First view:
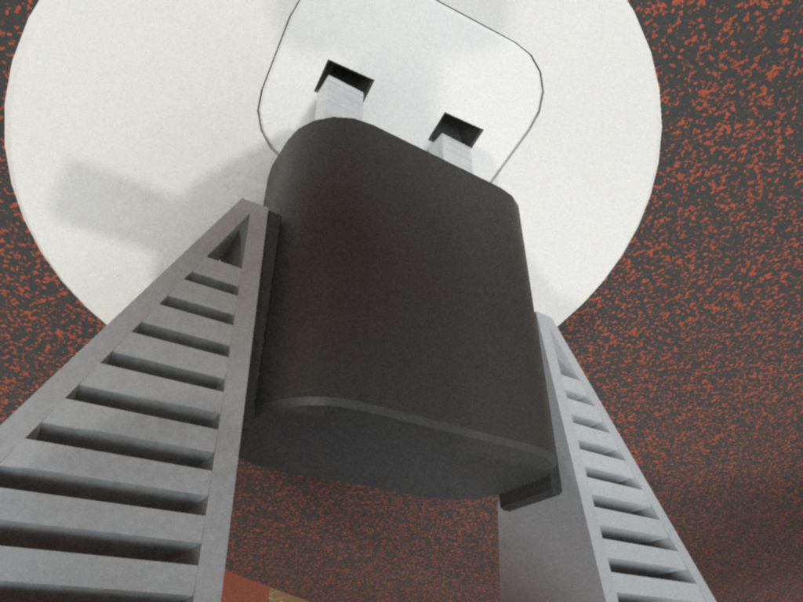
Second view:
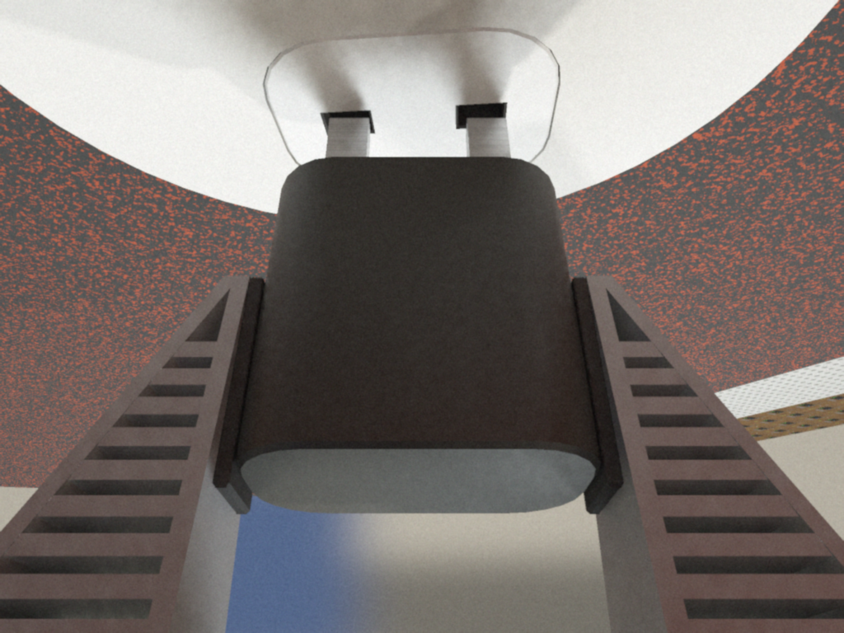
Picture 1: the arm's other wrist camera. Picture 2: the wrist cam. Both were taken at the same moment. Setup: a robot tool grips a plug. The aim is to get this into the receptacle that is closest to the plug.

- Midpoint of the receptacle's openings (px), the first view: (402, 111)
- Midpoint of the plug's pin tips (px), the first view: (397, 119)
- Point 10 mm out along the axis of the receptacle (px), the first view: (408, 142)
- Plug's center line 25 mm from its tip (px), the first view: (397, 231)
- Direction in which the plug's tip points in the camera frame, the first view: [0.00, -0.83, 0.56]
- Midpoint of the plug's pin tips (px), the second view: (418, 126)
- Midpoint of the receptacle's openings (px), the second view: (414, 119)
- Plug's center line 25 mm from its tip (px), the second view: (418, 244)
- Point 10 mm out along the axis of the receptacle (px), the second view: (414, 170)
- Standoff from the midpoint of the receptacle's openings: 2 mm
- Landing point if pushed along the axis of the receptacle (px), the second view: (417, 116)
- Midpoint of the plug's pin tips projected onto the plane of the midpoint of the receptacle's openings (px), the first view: (396, 113)
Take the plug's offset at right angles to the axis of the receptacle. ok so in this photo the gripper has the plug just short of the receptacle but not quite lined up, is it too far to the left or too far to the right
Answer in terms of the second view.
too far to the right
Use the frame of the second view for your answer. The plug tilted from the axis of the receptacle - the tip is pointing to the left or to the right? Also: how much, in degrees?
1° right
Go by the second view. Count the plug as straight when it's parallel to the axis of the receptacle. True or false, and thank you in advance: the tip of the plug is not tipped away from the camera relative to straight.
False
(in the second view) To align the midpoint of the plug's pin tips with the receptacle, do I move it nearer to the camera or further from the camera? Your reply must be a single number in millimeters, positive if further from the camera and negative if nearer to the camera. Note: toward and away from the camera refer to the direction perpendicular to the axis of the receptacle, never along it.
1
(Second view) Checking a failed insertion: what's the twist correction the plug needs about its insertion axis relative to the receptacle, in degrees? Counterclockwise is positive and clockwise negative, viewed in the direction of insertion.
4°
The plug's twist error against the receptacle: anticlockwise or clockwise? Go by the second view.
The twist error is clockwise.
